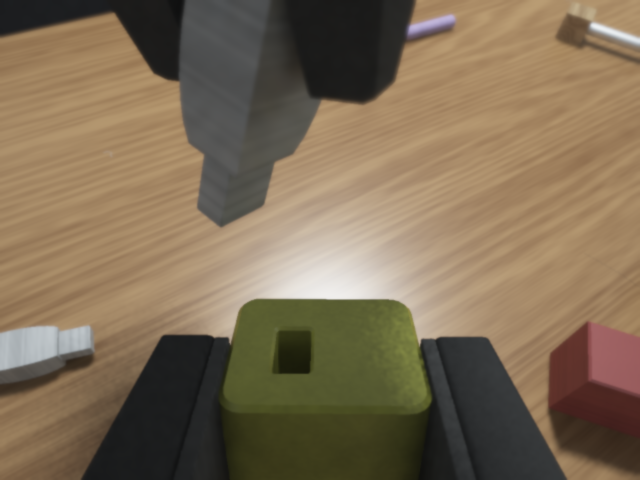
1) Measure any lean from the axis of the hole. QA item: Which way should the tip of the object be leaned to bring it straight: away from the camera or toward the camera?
The tip should be leaned 13.4° toward the camera.
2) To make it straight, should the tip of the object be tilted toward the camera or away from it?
The tip should be tilted 13.4° toward the camera.
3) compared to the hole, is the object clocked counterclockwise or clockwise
clockwise
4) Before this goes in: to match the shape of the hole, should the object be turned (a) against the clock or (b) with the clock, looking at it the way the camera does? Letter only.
a
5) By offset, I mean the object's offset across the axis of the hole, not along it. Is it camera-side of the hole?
No.
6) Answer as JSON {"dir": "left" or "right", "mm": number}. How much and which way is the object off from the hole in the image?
{"dir": "left", "mm": 6}
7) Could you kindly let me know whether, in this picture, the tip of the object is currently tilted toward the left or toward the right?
The tip is tilted toward the left.
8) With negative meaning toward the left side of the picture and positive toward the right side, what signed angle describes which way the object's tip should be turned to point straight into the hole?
+13.5°
